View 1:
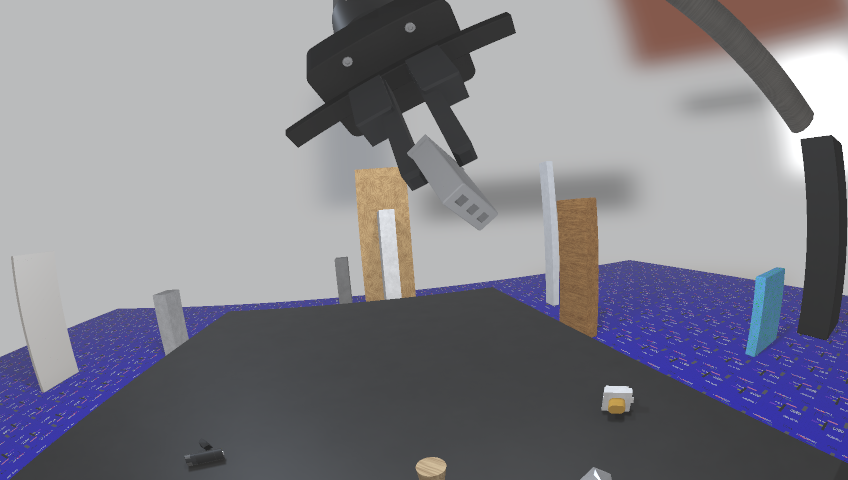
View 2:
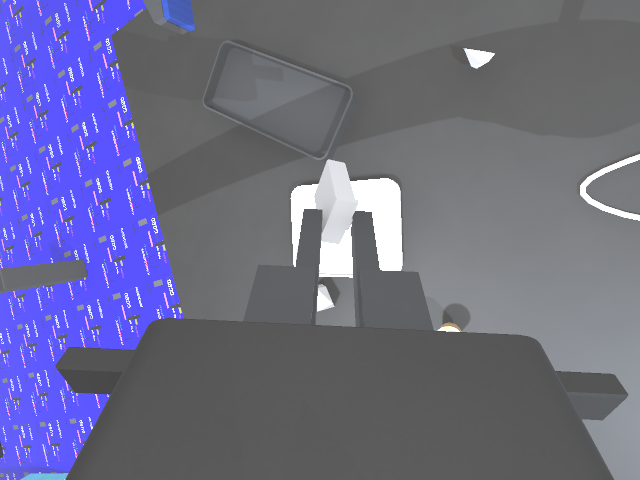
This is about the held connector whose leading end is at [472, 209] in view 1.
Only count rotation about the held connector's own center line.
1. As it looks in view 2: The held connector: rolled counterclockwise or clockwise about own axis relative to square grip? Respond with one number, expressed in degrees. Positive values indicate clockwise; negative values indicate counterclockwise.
16.2
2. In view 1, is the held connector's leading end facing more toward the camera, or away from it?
Toward
